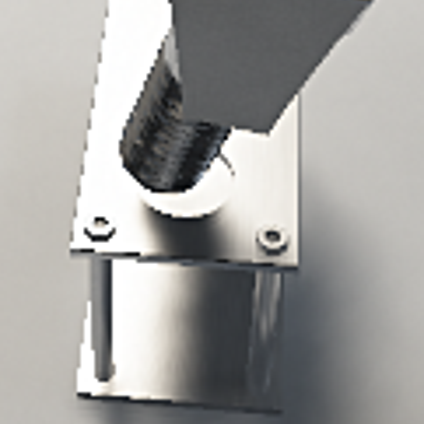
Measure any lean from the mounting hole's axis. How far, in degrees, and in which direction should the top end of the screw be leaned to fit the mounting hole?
13° to the left

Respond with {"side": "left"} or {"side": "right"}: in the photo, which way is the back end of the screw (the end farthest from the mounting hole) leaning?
{"side": "right"}

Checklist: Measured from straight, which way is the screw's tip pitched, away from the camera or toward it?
The tip is pitched 16° away from the camera.

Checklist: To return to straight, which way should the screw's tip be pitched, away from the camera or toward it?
The tip should be pitched 16° toward the camera.

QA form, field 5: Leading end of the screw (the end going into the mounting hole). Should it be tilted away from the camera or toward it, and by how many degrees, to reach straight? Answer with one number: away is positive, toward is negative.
-16°

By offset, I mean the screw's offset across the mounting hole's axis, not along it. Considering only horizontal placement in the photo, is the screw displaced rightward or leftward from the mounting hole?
It's displaced leftward.

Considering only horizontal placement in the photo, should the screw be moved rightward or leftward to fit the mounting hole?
It should be moved rightward.
